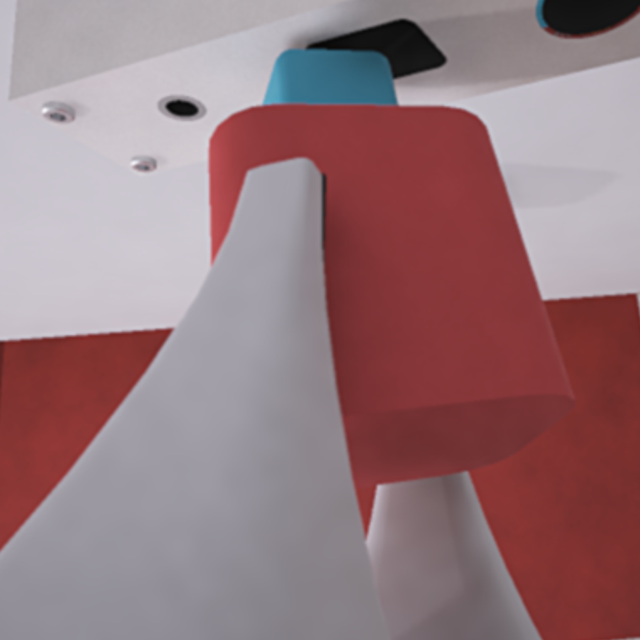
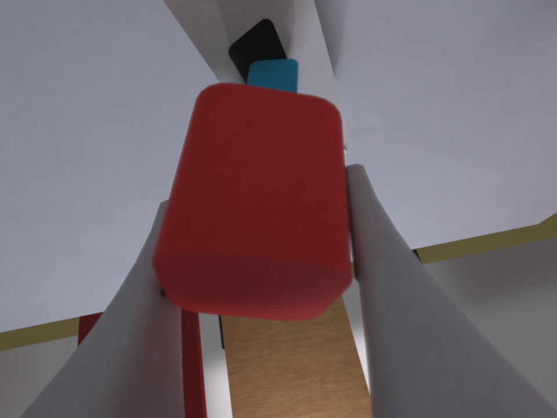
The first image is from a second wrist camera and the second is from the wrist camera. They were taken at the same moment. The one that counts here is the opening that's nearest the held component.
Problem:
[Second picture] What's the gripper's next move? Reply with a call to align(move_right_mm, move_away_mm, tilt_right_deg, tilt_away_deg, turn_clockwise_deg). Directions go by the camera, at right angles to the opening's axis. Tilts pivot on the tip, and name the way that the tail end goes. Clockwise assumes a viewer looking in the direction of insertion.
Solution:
align(-0.5, -7.2, 13, 7, -29)
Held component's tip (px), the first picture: (330, 82)
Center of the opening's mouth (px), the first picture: (369, 58)
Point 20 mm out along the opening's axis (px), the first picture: (377, 163)
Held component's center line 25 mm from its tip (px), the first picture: (349, 195)
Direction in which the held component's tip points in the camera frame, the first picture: [-0.17, -0.87, 0.45]
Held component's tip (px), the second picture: (270, 89)
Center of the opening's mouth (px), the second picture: (262, 63)
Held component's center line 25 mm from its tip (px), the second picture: (264, 149)
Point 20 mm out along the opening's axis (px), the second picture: (274, 113)
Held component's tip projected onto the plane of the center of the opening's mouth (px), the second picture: (268, 81)
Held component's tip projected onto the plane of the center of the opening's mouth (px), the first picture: (329, 66)
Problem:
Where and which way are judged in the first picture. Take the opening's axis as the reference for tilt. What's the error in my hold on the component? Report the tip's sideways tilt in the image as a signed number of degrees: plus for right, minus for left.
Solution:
-5°
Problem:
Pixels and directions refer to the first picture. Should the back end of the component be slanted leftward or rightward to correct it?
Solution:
It should be slanted leftward.
